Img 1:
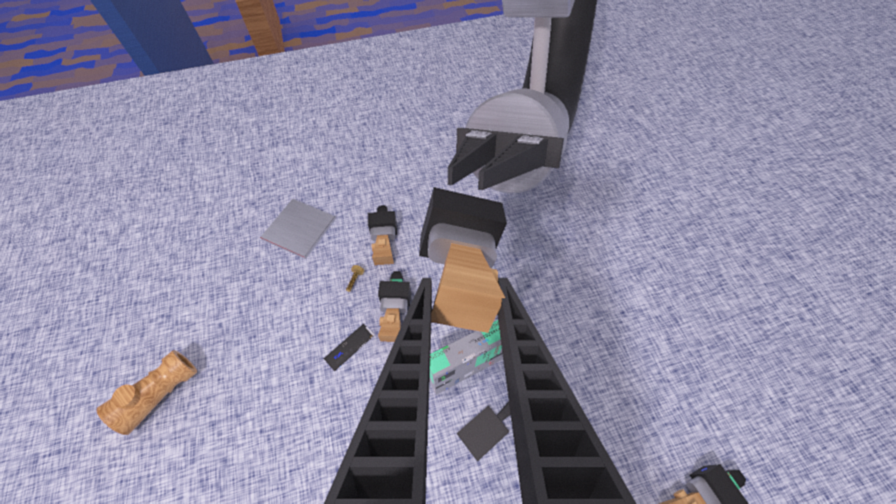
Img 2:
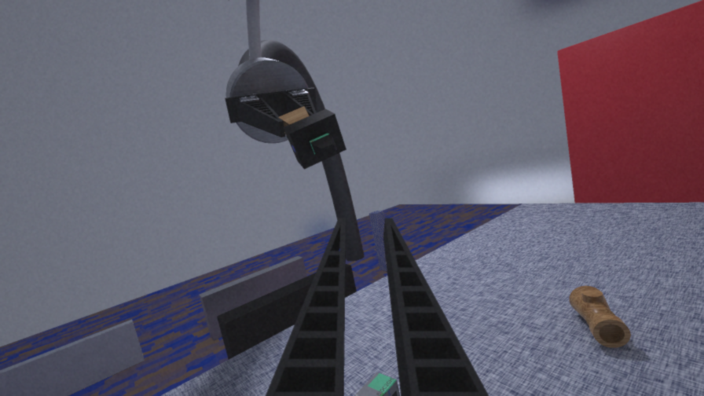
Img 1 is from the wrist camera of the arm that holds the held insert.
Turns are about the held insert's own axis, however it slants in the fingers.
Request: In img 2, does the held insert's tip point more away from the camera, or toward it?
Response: Toward
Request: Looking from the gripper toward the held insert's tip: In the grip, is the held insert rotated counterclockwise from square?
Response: No
